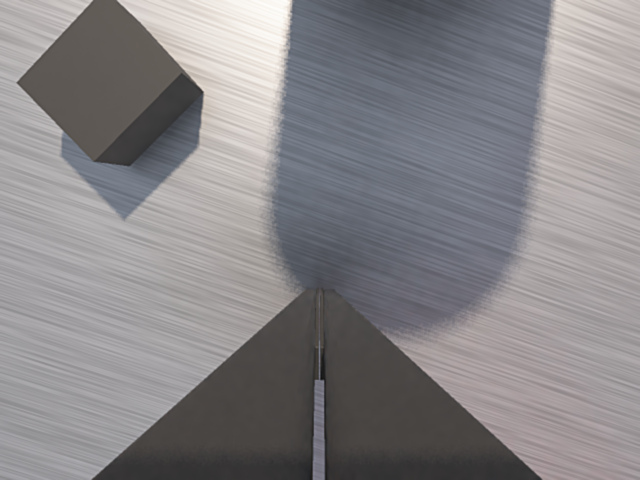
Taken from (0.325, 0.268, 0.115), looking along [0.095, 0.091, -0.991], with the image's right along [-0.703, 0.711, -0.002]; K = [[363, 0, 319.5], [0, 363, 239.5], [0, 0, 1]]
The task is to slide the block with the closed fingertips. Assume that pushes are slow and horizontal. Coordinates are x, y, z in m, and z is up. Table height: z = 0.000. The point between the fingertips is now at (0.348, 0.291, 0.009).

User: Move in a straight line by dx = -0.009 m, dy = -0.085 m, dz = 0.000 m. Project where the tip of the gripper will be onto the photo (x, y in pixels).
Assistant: (125, 70)

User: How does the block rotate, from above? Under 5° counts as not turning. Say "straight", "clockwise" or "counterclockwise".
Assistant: counterclockwise
